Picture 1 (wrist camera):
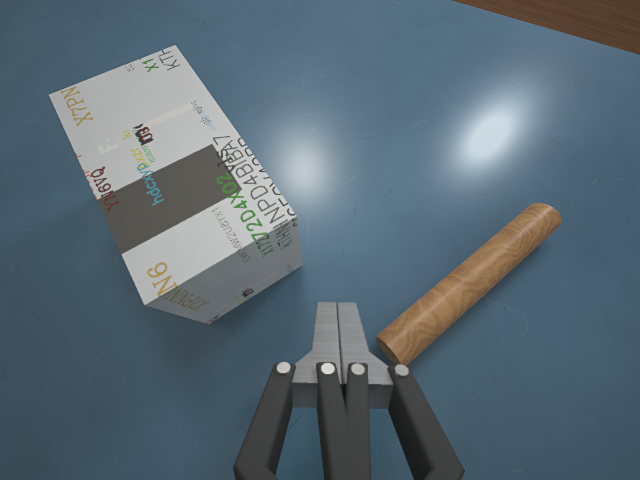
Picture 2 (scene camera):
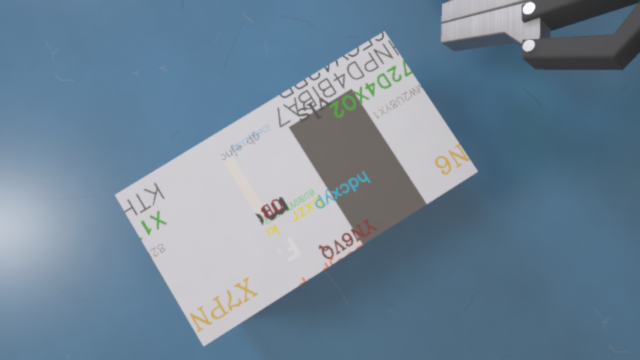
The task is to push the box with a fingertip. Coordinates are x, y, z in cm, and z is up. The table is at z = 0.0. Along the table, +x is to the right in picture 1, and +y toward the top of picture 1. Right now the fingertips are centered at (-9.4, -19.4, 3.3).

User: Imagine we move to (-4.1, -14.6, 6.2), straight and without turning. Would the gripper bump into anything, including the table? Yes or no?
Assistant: No
